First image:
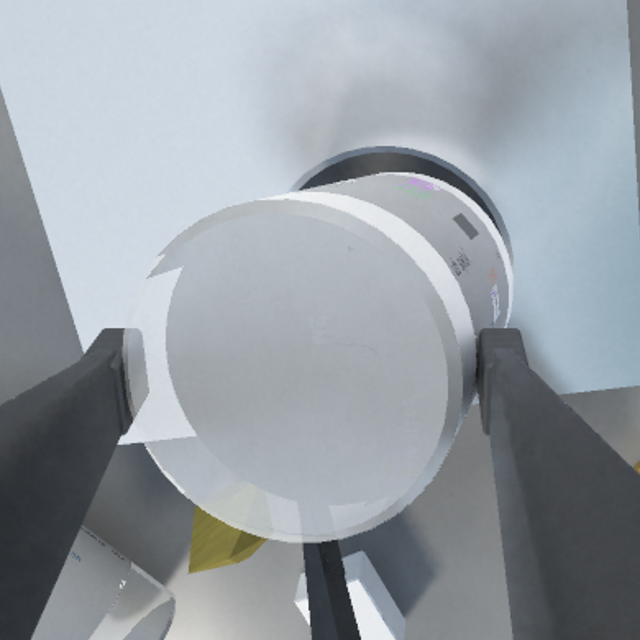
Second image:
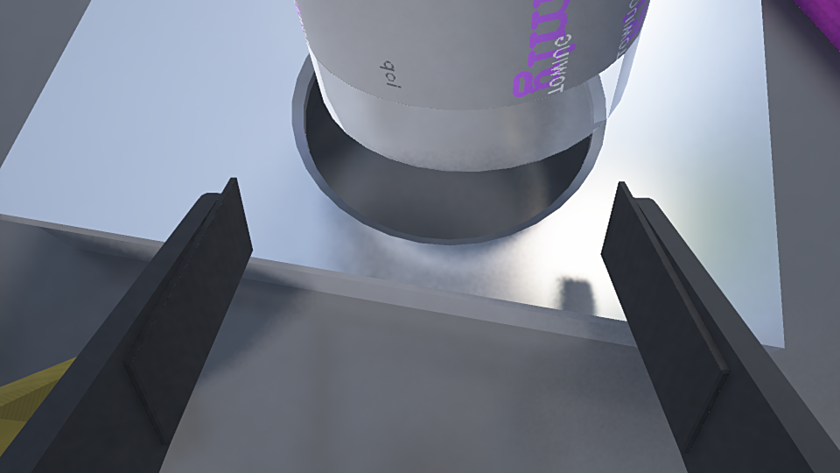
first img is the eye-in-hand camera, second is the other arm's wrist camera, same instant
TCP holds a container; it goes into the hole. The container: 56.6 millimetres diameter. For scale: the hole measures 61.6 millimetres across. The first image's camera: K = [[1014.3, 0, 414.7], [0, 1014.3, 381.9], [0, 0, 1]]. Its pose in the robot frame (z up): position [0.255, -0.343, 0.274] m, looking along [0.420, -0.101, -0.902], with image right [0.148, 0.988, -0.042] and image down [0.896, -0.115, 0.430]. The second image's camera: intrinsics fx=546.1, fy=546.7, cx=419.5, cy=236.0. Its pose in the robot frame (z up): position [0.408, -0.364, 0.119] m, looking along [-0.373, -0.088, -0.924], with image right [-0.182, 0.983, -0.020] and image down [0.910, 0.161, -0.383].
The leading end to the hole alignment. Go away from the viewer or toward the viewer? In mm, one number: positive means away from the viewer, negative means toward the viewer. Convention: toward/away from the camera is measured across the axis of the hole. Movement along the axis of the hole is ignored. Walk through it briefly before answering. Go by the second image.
The second image: leading end at (470,67), hole at (447,99)
The first image: leading end at (400,287), hole at (387,272)
Let g be the gap along the axis, d the offset away from the second image's camera, and s the offset to the right in the second image
s ≈ 4.0 mm
In the second image it looks 6.1 mm out along the axis: 0.6 g + 0.8 d - 0.02 s = 6.1
In the first image it looks 2.9 mm out along the axis: 0.34 g - 0.85 d - 0.41 s = 2.9
Solving: g = 11.4 mm, d = -0.8 mm
So: 0.8

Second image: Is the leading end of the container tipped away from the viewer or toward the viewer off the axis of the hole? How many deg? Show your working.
If it were straight, the container would be seen about 40° from end-on
It's seen about 53° from end-on
Its back end leans 53 - 40 = 13° away from the viewer, so its leading end points toward the viewer
So: 13° toward

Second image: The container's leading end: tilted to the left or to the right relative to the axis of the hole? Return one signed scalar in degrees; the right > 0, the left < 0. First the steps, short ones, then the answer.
Leading end at (470,67)
10 mm back along its center line: (469,19)
If it were straight, that would be at (474,28)
The difference has a component of 4.9 px to the left
At about 5.79 px/mm, that's 4.9 / 5.79 = 0.8 mm
Its back end leans asin(0.8 / 10) = 5° that way, so its leading end points to the right
So: 5
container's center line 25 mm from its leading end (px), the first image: (379,303)
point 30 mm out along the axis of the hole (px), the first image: (379,314)
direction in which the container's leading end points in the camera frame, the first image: [0.18, -0.24, 0.95]
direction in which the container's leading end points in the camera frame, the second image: [0.08, 0.58, 0.81]
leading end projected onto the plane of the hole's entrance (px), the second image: (466,103)
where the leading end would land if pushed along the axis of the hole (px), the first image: (403,271)

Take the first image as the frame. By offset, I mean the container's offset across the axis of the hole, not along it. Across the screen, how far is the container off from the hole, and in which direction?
4.0 mm to the right

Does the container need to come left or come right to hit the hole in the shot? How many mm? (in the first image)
Left, 4.0 mm
